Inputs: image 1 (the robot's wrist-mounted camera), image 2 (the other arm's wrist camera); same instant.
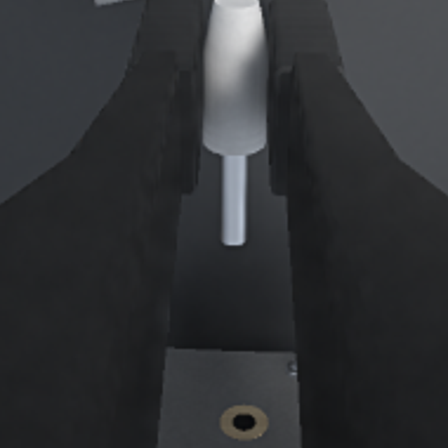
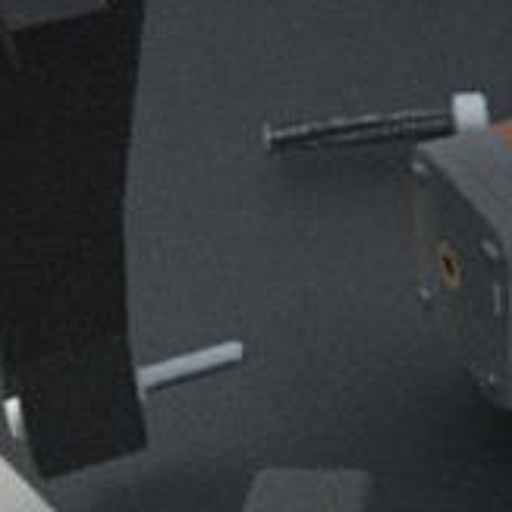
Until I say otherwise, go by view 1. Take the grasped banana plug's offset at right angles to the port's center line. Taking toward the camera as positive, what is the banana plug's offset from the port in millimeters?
-3.0 mm
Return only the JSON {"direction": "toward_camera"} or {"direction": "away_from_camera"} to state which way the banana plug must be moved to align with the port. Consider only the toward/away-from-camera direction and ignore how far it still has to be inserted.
{"direction": "toward_camera"}
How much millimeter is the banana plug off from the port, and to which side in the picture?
2.5 mm to the left
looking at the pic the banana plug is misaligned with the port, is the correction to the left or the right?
to the right
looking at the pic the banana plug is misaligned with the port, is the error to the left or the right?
to the left
